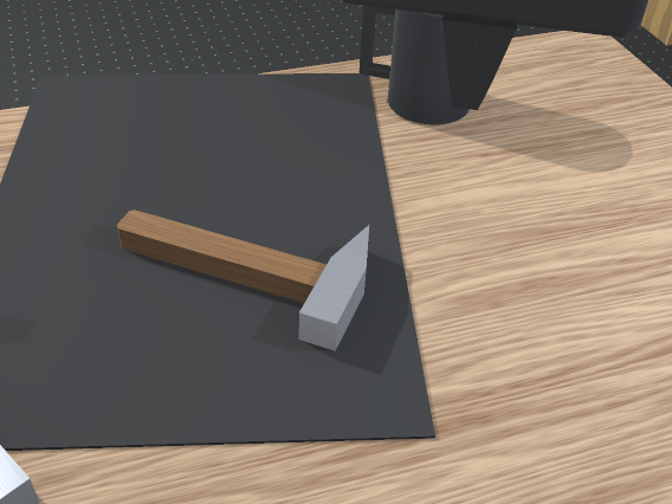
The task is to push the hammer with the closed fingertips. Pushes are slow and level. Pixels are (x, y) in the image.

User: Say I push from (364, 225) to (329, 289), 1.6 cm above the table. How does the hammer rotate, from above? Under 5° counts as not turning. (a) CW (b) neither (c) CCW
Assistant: a
